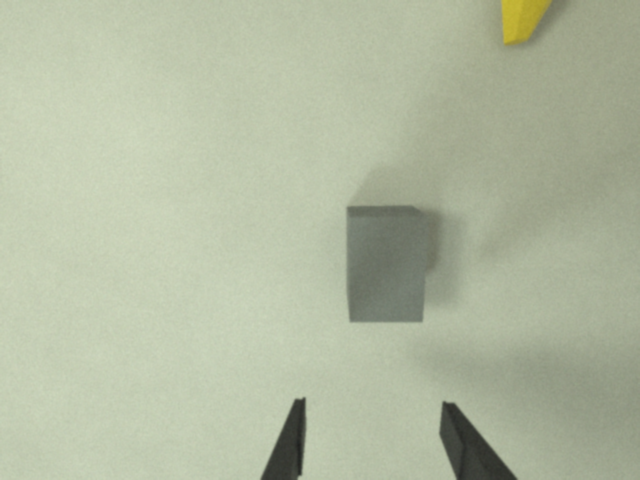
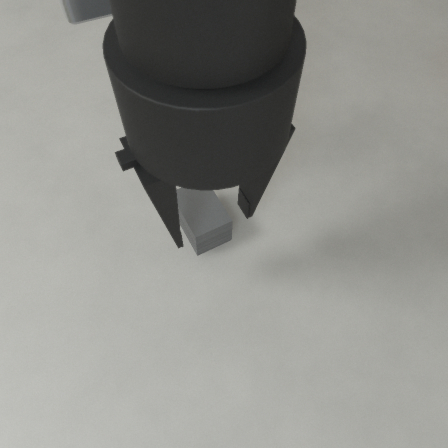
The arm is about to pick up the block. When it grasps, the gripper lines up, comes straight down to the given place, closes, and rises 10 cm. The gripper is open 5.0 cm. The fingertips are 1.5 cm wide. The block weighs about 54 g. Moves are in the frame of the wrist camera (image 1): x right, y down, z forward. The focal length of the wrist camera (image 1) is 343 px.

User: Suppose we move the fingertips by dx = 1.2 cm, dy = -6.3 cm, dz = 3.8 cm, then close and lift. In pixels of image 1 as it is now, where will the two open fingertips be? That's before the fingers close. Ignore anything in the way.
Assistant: [333, 244] and [437, 245]

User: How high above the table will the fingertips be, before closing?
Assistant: 2.1 cm

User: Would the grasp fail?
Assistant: No
